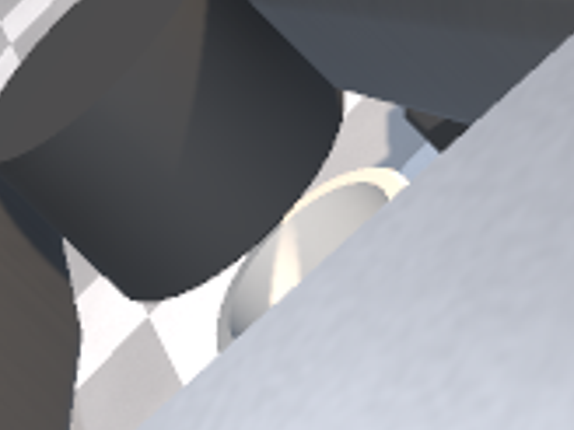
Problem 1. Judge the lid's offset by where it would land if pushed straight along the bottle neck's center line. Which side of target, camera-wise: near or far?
Far.
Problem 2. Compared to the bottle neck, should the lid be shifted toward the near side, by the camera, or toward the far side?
Toward the near side, 6 mm.
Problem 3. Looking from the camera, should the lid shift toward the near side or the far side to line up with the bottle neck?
Near side
